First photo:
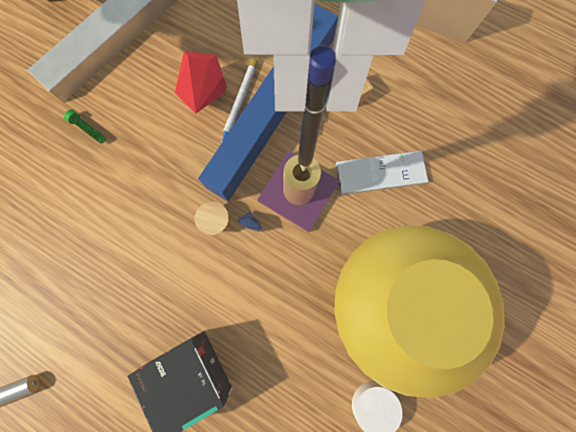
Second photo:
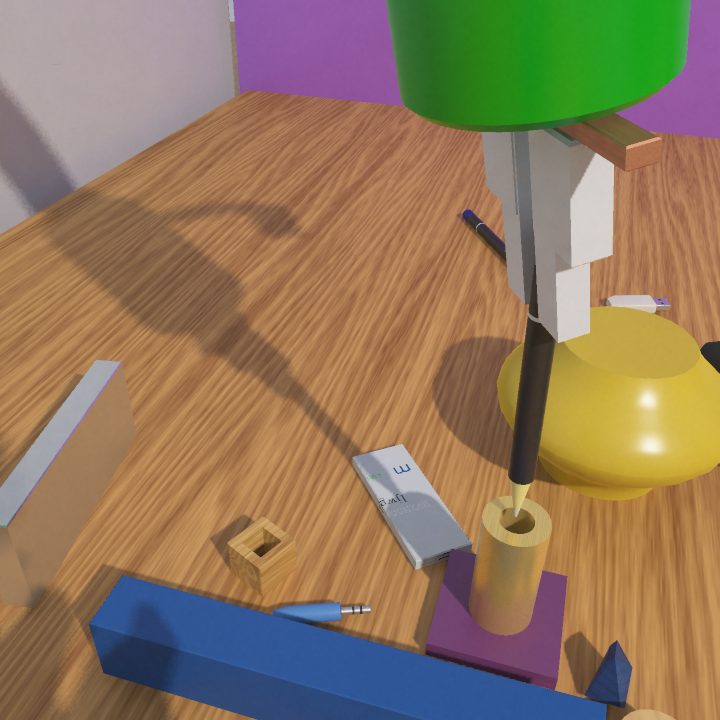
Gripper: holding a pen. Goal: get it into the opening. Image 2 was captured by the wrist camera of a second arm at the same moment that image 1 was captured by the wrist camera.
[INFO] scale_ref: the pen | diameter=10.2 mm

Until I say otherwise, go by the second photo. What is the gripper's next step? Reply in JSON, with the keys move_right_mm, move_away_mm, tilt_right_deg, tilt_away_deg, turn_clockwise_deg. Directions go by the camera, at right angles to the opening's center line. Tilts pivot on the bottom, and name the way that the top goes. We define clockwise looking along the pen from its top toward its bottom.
{"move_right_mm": 0.8, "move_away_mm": -0.2, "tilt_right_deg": 2, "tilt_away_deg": 1, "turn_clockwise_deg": 0}
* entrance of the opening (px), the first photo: x=302, y=172
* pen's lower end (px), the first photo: x=303, y=170
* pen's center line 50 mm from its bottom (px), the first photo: x=308, y=142
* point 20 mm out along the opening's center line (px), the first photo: x=303, y=163
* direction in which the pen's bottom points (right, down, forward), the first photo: [0.01, 0.22, 0.98]
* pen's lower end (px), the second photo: x=515, y=515
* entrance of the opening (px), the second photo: x=516, y=520
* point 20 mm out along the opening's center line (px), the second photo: x=523, y=483
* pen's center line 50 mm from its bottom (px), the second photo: x=529, y=419
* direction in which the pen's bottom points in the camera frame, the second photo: [0.02, 0.82, 0.57]
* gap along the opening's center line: 2.0 mm
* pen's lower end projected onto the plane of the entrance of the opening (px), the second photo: x=515, y=519
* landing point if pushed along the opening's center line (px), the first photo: x=303, y=171
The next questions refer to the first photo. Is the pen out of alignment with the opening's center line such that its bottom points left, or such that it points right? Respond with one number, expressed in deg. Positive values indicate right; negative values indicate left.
0.4
